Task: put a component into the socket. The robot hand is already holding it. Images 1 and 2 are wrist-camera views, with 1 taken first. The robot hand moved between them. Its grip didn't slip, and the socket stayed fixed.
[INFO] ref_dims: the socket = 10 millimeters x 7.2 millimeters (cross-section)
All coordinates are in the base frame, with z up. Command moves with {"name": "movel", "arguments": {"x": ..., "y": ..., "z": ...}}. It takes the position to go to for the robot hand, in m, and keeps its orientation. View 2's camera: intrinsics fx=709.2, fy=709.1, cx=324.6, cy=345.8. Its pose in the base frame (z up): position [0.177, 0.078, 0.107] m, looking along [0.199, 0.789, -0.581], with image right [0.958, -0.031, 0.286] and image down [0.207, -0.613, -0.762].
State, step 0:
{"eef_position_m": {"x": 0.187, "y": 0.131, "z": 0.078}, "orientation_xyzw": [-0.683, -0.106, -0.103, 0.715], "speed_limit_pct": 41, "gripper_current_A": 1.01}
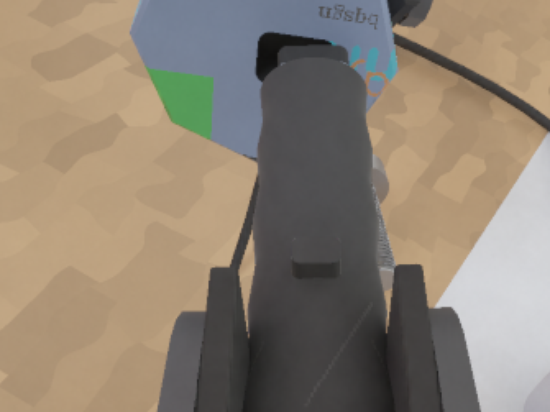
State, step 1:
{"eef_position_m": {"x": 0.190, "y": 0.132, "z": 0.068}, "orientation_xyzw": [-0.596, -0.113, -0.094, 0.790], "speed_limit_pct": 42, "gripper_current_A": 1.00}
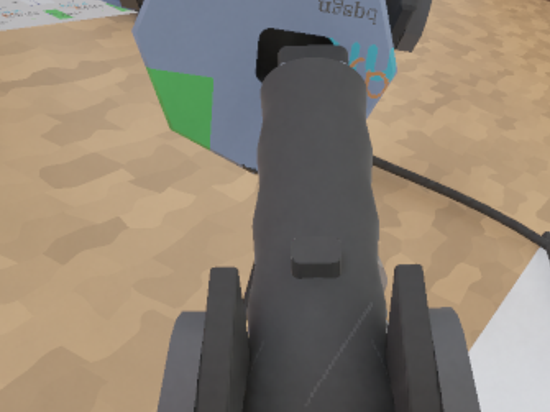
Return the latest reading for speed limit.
42%
